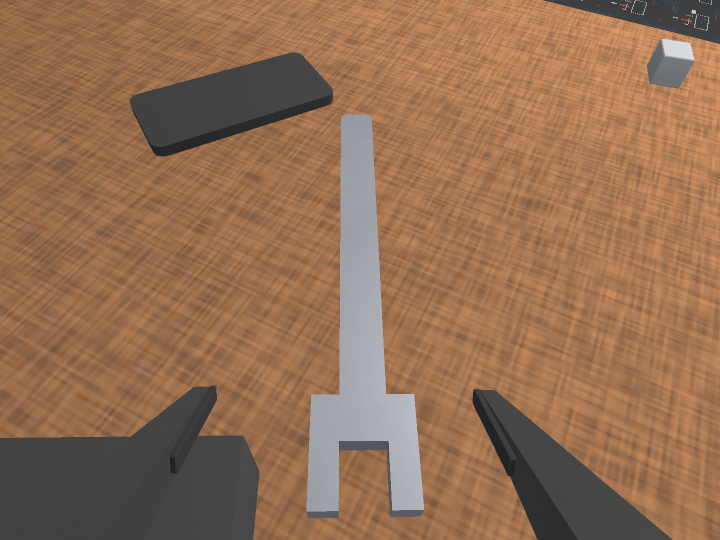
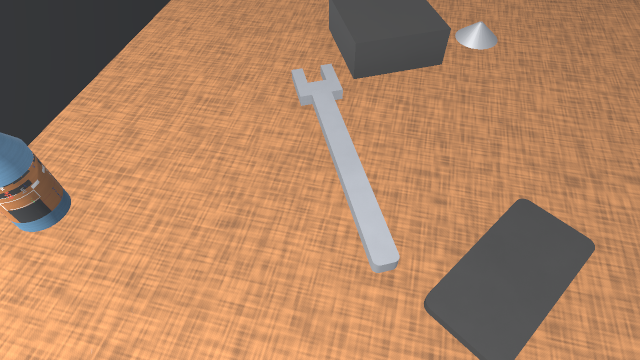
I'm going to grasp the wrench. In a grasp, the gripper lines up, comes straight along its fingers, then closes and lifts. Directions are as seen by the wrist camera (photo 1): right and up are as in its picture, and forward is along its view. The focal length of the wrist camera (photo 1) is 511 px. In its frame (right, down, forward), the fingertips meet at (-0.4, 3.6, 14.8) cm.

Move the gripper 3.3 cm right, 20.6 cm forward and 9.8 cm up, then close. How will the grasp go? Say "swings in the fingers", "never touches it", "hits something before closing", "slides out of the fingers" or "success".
hits something before closing

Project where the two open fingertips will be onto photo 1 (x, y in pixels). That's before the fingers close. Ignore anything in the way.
(348, 180) and (454, 182)

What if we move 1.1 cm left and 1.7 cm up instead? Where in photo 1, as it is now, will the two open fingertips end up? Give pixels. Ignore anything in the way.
(179, 333) and (435, 336)

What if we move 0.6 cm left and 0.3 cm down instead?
(196, 402) and (452, 404)

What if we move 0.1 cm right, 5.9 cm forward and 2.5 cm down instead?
(259, 419) and (442, 421)

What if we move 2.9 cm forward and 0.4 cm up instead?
(240, 359) and (454, 362)

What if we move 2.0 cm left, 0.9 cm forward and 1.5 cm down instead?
(159, 436) and (402, 438)

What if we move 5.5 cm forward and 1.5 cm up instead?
(255, 320) and (442, 323)

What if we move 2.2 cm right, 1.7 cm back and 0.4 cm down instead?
(285, 426) and (574, 429)
